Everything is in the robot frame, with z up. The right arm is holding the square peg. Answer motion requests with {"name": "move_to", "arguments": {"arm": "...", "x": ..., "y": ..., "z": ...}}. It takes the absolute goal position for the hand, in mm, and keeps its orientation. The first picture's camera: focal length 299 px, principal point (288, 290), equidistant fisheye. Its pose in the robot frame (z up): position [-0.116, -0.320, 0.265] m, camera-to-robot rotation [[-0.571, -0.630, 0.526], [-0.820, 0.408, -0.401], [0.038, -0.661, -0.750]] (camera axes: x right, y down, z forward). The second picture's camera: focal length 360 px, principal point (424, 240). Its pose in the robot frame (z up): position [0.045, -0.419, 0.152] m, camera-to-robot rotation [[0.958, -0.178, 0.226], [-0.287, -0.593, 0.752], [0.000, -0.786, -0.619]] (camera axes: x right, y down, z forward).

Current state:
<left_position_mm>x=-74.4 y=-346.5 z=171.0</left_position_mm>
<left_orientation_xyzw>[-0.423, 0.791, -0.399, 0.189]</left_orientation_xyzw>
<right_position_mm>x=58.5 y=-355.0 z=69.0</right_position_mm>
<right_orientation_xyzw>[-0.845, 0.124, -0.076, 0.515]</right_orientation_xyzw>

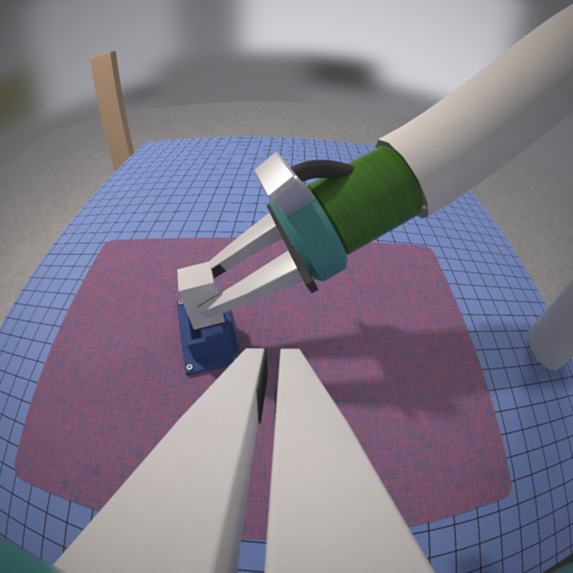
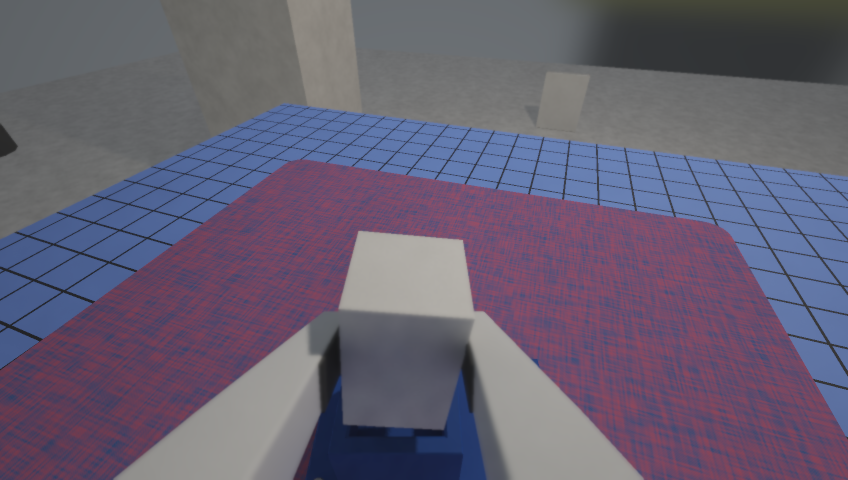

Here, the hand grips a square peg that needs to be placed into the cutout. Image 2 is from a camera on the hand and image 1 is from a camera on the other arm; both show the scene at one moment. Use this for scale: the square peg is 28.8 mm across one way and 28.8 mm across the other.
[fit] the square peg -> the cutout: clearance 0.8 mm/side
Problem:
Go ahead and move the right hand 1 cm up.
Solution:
{"name": "move_to", "arguments": {"arm": "right", "x": 58.5, "y": -355.0, "z": 79.0}}

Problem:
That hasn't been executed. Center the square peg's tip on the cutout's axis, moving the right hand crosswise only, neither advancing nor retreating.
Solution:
{"name": "move_to", "arguments": {"arm": "right", "x": 59.7, "y": -350.9, "z": 69.0}}
